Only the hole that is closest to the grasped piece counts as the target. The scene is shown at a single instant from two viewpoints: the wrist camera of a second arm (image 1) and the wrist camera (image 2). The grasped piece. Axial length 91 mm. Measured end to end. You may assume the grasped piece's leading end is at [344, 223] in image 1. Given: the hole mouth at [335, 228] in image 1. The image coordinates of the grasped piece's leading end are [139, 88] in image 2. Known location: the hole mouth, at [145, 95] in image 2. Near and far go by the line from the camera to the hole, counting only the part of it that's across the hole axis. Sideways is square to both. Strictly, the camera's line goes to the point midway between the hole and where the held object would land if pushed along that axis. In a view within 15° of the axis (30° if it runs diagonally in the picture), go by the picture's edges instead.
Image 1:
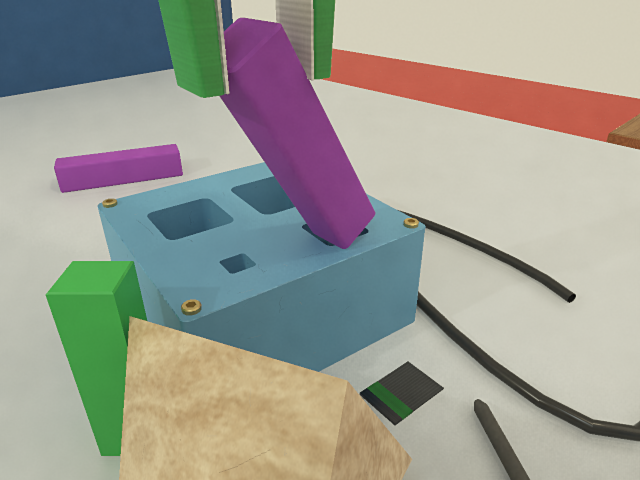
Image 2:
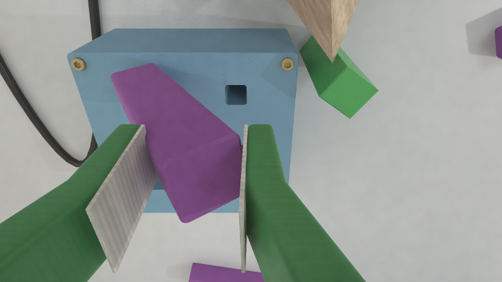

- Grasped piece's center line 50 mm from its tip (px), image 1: [294, 140]
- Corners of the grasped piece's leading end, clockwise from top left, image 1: [342, 199], [375, 214], [346, 249], [313, 232]
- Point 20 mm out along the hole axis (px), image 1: [335, 187]
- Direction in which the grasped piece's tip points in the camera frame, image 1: [0.38, 0.57, 0.73]
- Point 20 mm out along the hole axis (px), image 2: [132, 112]
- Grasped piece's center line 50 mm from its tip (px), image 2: [167, 124]
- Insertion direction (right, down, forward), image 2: [0.00, -0.54, 0.84]
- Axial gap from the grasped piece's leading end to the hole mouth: 5.3 mm
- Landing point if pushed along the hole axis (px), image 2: [143, 84]
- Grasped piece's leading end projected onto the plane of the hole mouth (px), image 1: [343, 234]
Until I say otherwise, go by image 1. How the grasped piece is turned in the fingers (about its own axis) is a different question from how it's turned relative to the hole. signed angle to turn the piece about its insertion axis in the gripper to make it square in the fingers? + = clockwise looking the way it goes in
+9°
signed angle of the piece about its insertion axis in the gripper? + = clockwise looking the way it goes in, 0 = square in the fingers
-9°
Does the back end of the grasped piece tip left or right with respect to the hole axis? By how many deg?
Left, 21°
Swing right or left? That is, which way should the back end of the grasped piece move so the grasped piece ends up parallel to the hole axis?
Right
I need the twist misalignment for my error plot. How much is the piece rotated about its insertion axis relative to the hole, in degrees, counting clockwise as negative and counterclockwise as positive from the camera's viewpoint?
7°
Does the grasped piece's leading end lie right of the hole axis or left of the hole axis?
Right
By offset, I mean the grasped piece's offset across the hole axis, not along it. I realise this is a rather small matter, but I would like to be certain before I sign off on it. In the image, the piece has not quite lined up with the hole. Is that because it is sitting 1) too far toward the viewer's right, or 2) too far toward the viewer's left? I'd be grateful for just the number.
1
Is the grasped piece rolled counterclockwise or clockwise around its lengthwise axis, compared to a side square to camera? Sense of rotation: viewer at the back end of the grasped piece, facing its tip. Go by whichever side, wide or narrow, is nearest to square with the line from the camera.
Counterclockwise
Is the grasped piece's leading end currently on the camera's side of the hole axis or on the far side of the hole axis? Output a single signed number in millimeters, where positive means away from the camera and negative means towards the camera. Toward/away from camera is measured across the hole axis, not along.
-4.7
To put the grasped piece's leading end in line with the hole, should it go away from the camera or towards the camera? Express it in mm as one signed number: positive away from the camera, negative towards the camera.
4.7
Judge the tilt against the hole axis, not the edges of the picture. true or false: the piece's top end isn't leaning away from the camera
true
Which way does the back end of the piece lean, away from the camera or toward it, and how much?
Toward the camera, 23 degrees.
